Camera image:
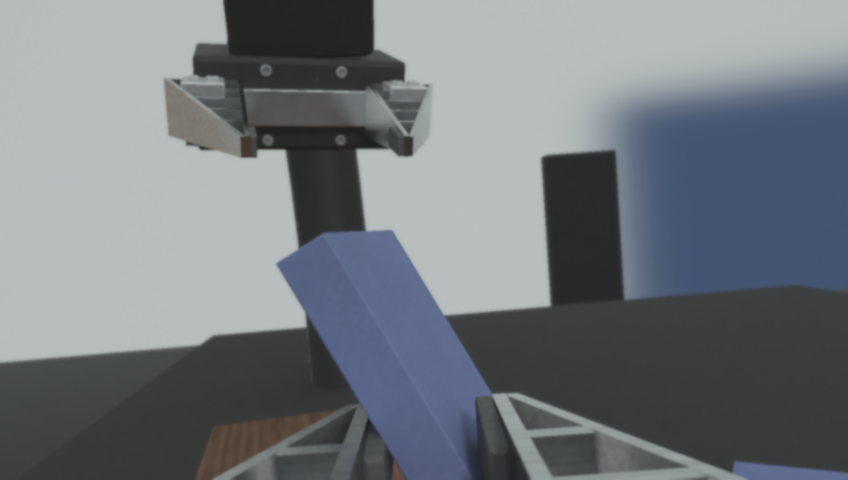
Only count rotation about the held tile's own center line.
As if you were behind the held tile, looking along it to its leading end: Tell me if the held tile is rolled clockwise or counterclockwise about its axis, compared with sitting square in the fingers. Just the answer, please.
Counterclockwise
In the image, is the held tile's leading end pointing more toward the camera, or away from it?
Away
